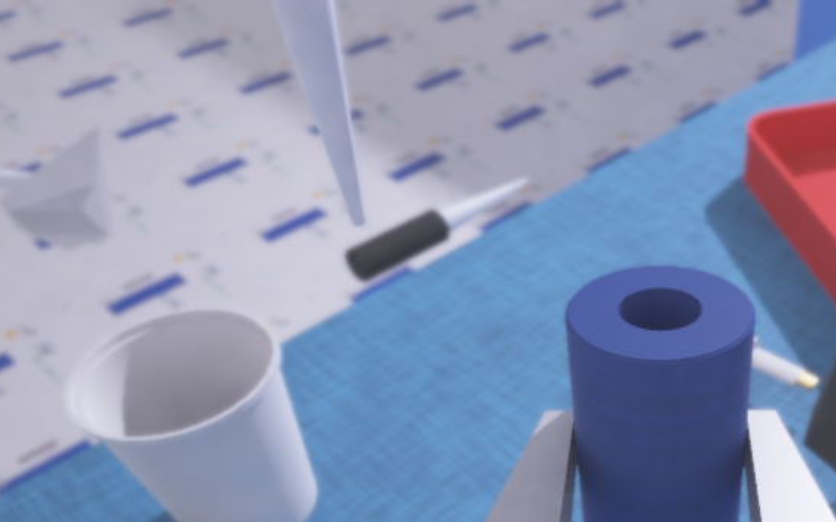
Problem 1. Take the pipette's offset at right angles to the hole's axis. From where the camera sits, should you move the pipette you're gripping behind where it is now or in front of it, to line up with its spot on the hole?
In front

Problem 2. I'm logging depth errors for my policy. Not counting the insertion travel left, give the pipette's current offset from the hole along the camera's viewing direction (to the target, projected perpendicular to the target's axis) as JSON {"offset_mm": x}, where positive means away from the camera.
{"offset_mm": 17.2}

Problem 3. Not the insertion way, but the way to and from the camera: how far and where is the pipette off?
17.2 mm too far from the camera

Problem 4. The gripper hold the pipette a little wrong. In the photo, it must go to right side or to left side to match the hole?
Right side

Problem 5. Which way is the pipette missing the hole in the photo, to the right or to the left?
It's missing it to the left.

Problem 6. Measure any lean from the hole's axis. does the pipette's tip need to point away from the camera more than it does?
no
